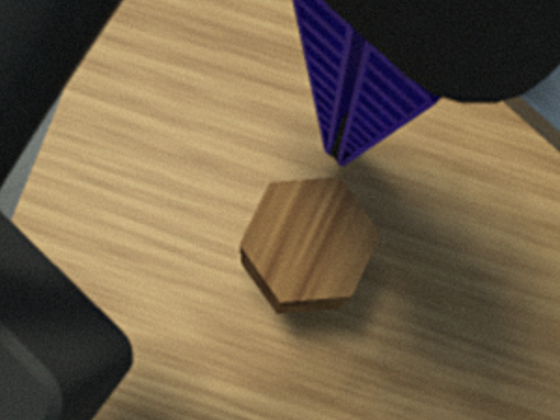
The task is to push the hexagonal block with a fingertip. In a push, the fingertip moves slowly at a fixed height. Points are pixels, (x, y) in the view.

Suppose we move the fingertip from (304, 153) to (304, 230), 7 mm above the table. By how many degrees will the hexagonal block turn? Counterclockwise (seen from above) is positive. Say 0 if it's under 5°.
0
